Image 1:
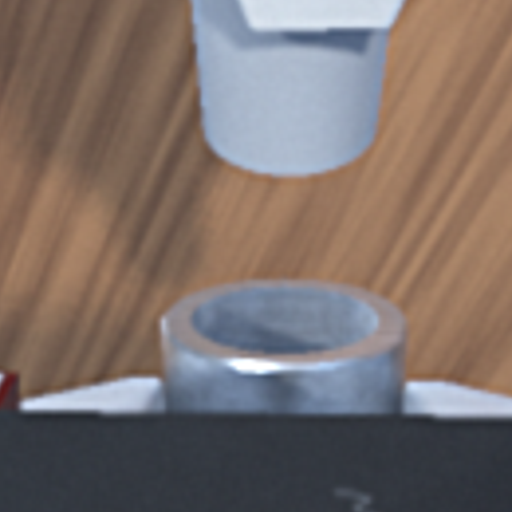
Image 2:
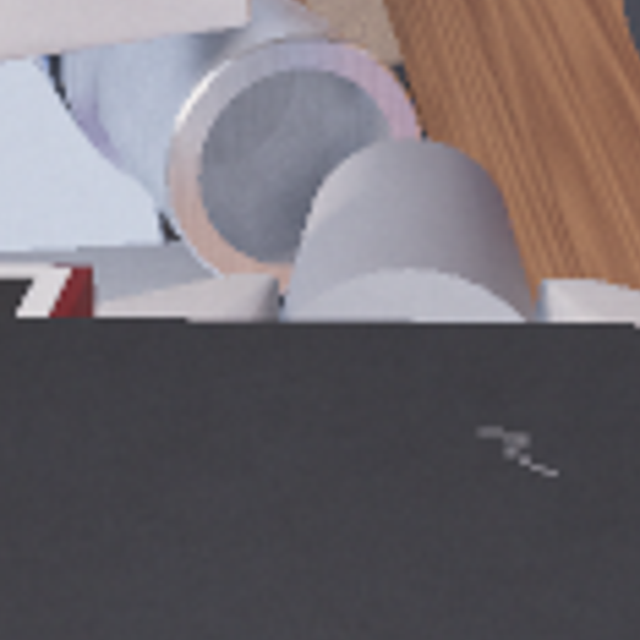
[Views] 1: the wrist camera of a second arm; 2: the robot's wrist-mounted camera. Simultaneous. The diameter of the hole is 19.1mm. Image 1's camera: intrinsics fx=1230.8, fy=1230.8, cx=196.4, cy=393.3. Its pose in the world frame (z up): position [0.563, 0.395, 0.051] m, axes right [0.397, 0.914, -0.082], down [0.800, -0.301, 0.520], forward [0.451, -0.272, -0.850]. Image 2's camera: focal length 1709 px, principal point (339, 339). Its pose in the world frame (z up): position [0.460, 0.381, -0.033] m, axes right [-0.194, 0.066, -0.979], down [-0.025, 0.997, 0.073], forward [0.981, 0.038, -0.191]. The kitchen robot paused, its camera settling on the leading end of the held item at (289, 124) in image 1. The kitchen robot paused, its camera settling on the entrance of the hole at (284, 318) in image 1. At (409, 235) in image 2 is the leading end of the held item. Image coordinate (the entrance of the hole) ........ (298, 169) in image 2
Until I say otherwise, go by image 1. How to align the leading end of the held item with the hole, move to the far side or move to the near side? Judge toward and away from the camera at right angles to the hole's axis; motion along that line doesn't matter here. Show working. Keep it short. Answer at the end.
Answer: Image 1: leading end at (289, 124), hole at (284, 318)
Image 2: leading end at (409, 235), hole at (298, 169)
Let g be the gap along the axis, d the offset away from image 1's camera, and s the offset to the right in image 1
s ≈ 0.3 mm
In image 1 it looks 19.0 mm out along the axis: 0.93 g + 0.36 d = 19.0
In image 2 it looks -2.7 mm across the axis (down is positive): -0.75 d + 0.67 s = -2.7
Solving: g = 18.9 mm, d = 3.9 mm
Final answer: Near side
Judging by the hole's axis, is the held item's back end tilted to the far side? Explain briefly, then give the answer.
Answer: If it were straight, the held item would be seen about 78° from end-on
It's seen about 57° from end-on
Its back end leans 78 - 57 = 21° to the near side, so its leading end points to the far side
Final answer: No
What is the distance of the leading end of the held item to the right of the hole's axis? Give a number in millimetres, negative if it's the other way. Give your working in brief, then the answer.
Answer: Leading end at (289, 124), hole at (284, 318)
Gap along the axis ≈ 18.9 mm
Pushed straight in, it lands at (287, 304)
Its miss has a component of 3.2 px right
Scale that way ≈ 9.69 px/mm
Offset = 3.2 / 9.69 = 0.3 mm
Final answer: 0.3
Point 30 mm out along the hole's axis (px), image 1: (287, 13)
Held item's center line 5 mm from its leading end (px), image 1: (290, 80)
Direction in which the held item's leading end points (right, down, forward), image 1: [0.04, 0.70, 0.71]
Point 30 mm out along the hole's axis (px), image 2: (413, 283)
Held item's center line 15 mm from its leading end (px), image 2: (408, 304)
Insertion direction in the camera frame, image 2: [-0.32, -0.38, 0.87]
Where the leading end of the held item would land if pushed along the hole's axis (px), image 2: (337, 168)
